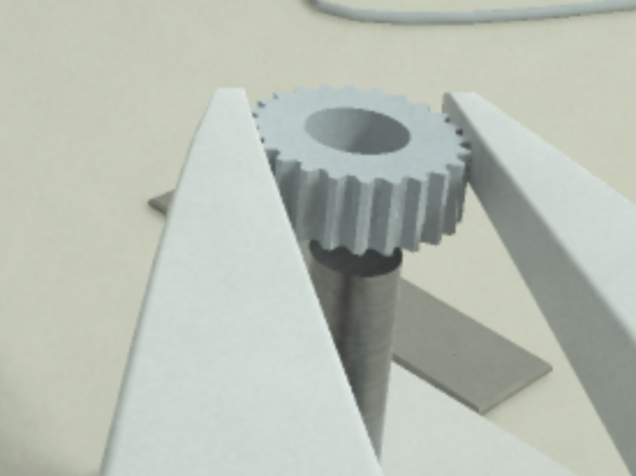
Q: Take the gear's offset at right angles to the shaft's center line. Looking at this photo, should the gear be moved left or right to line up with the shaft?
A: It should be moved right.

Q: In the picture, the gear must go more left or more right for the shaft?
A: More right

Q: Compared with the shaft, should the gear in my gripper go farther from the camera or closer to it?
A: It should go closer to the camera.

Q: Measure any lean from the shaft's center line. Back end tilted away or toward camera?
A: away
